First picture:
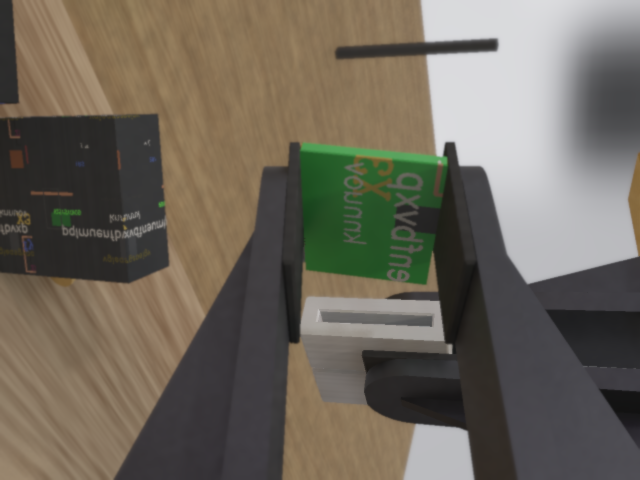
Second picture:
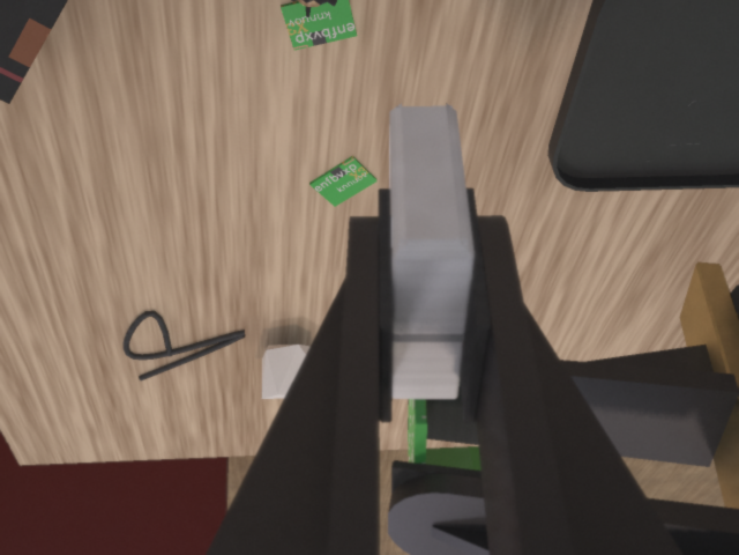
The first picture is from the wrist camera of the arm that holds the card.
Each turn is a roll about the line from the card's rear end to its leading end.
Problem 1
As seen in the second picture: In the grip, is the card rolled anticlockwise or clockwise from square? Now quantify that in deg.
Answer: Anticlockwise, 8.8°
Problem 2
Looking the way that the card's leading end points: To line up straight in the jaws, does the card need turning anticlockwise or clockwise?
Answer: Anticlockwise
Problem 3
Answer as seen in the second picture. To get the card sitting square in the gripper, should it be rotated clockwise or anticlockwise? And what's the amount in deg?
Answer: Clockwise, 8.8°
